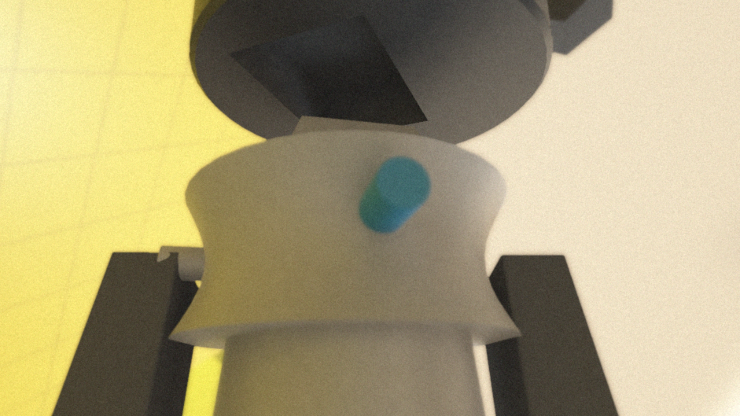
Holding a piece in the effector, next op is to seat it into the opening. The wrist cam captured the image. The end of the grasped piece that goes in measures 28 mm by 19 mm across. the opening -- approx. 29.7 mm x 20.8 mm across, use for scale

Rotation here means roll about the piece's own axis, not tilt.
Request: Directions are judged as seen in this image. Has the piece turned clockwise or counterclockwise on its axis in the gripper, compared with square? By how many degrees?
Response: 10° clockwise
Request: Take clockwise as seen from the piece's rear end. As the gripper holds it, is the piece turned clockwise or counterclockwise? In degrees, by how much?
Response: 10° clockwise
